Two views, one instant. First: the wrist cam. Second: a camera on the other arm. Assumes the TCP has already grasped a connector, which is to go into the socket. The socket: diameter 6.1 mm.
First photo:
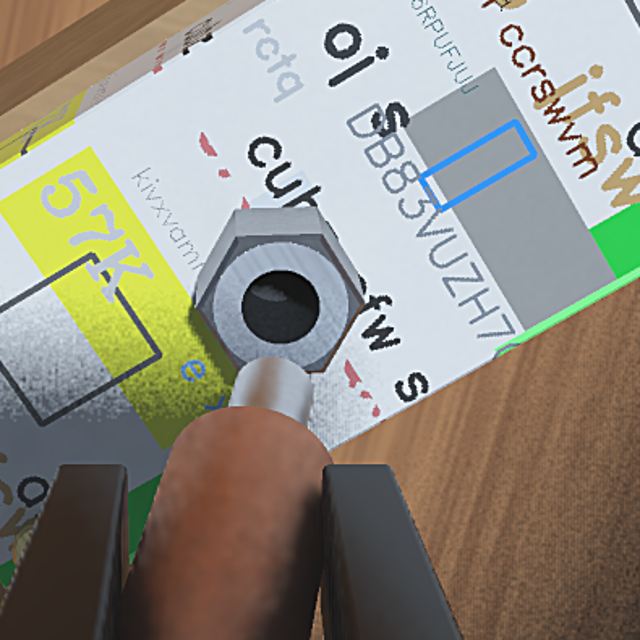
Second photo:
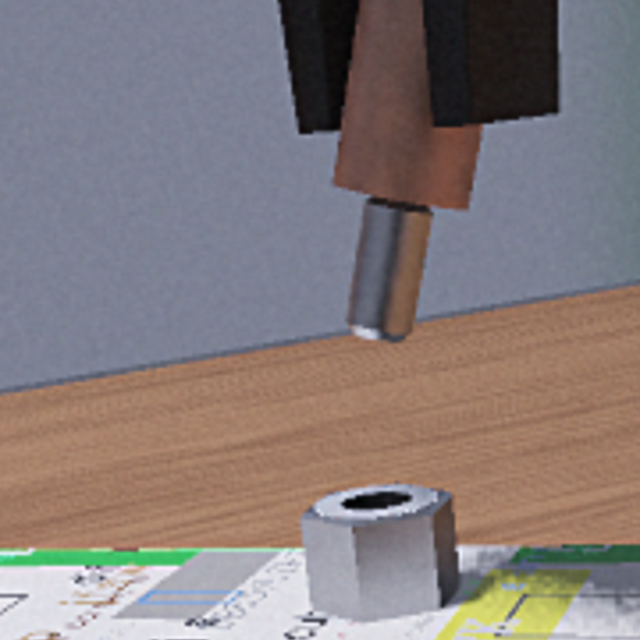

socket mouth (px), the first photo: (280, 307)
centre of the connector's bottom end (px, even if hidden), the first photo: (275, 384)
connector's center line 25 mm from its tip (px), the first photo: (214, 623)
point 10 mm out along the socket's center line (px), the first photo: (285, 350)
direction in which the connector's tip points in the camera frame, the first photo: [0.16, -0.48, 0.86]
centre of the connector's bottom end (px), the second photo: (377, 336)
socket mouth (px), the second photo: (376, 501)
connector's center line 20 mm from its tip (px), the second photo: (420, 75)
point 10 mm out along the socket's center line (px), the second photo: (363, 381)
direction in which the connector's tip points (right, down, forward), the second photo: [-0.18, 0.92, 0.35]
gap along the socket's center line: 13 mm
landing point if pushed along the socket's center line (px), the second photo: (393, 499)
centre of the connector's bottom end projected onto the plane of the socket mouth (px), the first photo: (270, 322)

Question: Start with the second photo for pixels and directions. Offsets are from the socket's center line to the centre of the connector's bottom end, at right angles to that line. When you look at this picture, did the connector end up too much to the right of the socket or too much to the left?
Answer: right

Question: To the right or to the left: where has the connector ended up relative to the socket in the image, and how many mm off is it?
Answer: To the right, 1 mm

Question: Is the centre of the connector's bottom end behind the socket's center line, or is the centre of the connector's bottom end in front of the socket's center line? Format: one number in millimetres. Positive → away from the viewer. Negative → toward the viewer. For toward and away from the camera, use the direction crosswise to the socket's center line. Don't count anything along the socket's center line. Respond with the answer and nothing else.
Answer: 0

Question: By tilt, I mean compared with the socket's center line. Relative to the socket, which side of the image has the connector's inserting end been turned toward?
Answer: Left

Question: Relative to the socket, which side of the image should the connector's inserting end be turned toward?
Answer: Right

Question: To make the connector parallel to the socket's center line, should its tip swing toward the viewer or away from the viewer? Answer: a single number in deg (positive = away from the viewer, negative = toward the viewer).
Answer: 0

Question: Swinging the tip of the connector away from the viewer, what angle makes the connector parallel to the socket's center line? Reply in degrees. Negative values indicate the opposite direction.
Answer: 0

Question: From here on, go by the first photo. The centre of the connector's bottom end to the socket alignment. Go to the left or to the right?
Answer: right
